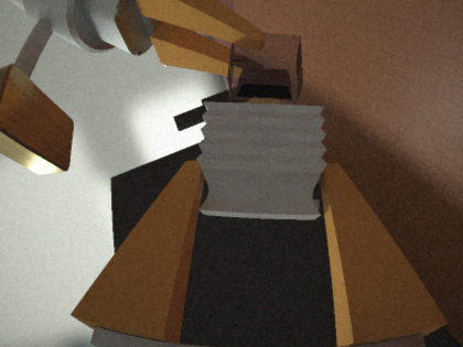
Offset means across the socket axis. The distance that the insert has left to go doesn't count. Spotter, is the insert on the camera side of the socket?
Yes

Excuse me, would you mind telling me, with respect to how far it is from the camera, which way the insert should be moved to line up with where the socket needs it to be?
Farther from the camera
